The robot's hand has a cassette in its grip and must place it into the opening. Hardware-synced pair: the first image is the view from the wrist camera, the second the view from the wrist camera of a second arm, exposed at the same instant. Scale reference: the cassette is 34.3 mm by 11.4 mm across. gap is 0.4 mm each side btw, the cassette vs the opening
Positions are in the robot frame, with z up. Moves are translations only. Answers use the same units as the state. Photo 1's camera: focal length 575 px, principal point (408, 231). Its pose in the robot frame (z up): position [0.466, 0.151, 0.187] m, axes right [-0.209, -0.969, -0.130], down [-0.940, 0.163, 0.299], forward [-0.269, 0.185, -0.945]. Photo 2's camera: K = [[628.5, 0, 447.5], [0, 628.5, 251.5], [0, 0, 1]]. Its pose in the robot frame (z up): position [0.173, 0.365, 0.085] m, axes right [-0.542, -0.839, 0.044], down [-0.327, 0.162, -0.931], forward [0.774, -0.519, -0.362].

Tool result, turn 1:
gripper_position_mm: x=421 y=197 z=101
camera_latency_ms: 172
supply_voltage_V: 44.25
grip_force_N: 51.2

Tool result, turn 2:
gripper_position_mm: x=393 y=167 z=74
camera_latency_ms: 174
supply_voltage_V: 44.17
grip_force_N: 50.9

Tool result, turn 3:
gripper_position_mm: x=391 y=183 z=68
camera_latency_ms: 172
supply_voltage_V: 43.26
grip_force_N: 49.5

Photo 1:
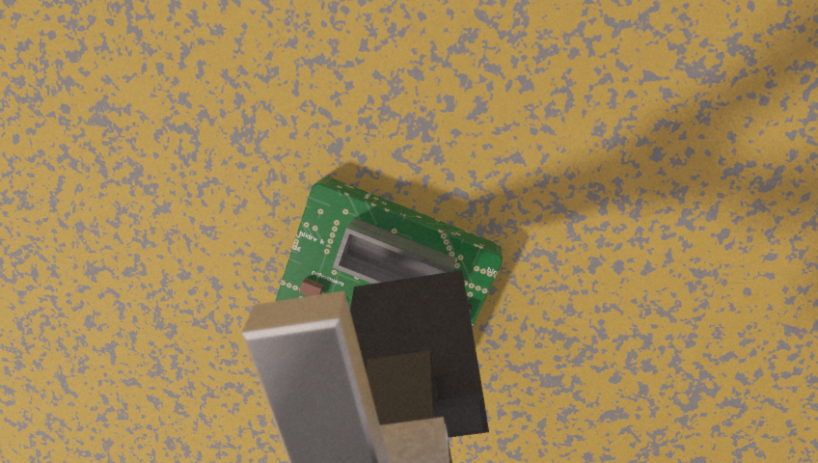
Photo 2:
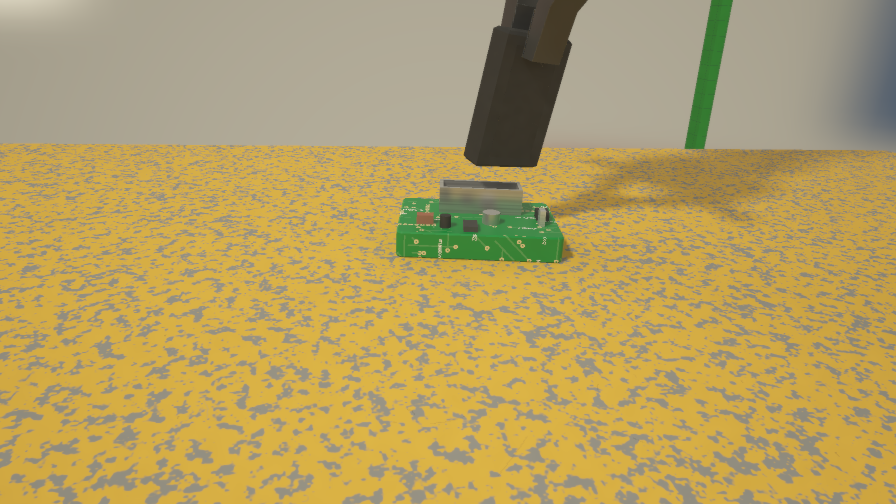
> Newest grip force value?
49.5 N
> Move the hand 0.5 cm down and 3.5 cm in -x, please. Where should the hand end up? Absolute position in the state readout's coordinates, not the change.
x=356 y=183 z=63
